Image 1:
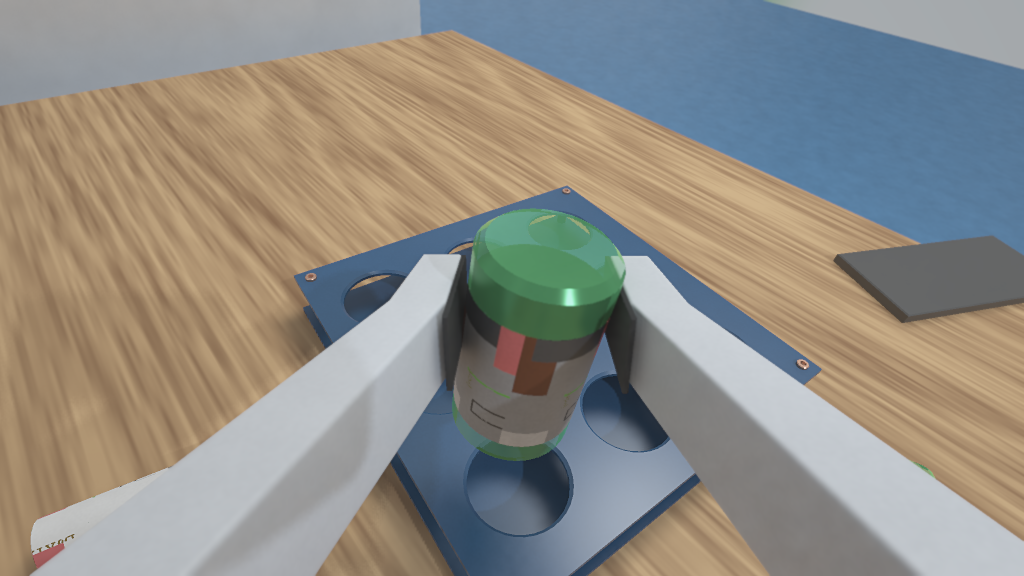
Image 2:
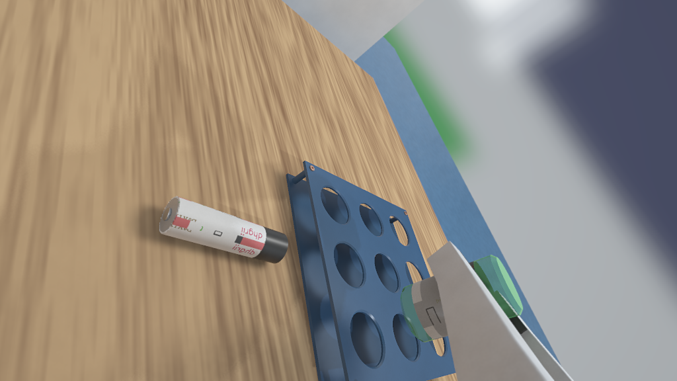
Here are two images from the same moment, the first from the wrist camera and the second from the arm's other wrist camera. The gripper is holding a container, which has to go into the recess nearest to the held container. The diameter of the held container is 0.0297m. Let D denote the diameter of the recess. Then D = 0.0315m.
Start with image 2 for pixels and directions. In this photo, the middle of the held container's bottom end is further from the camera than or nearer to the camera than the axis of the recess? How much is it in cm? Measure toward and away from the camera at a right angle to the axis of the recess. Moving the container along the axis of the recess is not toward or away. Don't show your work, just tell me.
Nearer, 0.4 cm
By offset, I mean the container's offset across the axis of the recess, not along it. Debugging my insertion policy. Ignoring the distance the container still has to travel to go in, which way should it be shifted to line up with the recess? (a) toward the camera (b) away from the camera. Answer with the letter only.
b
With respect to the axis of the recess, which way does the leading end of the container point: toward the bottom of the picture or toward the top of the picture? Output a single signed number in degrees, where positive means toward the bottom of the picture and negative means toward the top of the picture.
-1
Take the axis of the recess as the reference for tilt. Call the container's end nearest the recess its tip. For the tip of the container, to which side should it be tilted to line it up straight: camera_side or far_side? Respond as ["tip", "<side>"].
["tip", "far_side"]
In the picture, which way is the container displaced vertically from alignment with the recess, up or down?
Up
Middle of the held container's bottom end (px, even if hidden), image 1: (509, 412)
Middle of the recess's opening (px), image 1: (518, 479)
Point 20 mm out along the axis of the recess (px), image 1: (524, 444)
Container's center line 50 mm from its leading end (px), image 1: (549, 255)
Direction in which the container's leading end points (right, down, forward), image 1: [-0.16, 0.76, 0.63]
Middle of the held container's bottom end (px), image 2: (412, 314)
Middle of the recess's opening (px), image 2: (368, 337)
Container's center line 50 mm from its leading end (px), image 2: (504, 284)
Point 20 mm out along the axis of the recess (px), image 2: (395, 328)
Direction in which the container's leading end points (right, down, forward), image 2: [-0.80, 0.44, 0.41]
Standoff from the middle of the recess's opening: 3.5 cm
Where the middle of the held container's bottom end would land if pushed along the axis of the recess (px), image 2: (362, 332)
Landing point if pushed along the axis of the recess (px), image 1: (501, 478)
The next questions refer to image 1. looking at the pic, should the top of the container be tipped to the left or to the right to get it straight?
left
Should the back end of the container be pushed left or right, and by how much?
Left, 4°
